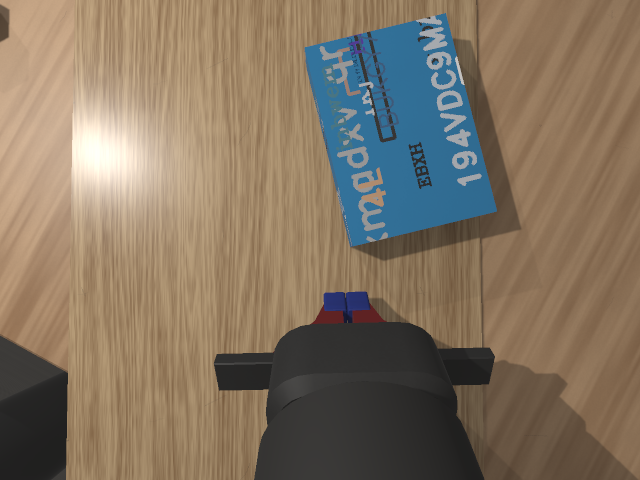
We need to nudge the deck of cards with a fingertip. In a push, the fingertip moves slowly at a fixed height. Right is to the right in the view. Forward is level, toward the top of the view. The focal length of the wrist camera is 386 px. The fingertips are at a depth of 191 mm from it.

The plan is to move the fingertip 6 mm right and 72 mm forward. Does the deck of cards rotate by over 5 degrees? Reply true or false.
true
